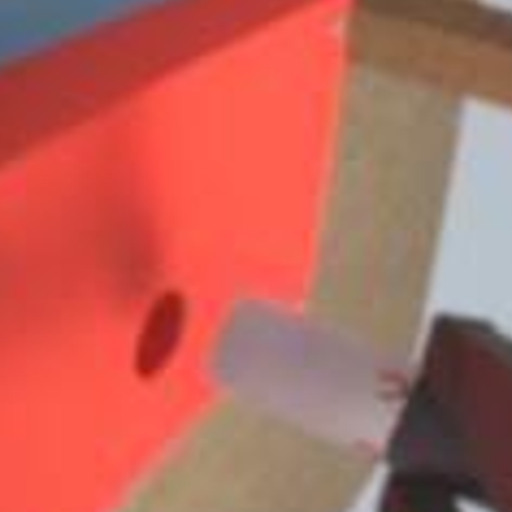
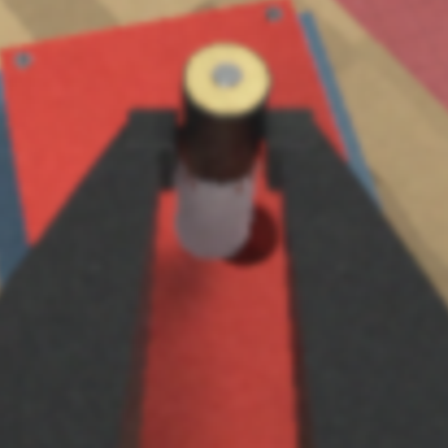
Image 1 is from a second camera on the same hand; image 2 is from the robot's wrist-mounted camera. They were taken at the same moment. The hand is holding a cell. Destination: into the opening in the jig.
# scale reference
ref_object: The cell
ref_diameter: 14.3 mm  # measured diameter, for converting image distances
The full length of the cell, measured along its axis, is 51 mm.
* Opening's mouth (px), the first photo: (163,335)
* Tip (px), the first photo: (230,336)
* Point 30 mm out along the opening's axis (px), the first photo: (335,406)
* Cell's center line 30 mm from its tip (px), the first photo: (417,422)
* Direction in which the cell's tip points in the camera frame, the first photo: [-0.83, -0.38, 0.40]
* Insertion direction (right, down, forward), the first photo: [-0.84, -0.34, 0.42]
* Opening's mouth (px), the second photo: (243,233)
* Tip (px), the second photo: (211,227)
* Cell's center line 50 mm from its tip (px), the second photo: (226,77)
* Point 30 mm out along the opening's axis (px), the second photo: (247,157)
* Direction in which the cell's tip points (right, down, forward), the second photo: [-0.06, 0.55, 0.83]
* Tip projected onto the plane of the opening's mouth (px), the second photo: (210,258)
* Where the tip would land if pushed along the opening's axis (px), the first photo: (151,305)

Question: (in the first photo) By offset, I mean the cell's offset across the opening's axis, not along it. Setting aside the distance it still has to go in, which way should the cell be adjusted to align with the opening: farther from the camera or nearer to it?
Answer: Farther

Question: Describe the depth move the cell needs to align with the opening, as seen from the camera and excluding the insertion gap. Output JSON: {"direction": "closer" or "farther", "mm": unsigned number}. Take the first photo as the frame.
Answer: {"direction": "farther", "mm": 8}

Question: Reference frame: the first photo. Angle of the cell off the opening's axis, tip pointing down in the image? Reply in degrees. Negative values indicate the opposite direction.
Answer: -2

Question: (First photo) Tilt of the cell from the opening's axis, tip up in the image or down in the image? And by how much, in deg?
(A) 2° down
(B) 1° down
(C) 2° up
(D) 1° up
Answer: C

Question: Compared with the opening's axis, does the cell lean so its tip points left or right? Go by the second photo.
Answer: Left

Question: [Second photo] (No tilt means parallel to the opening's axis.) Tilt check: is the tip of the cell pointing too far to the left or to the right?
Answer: left
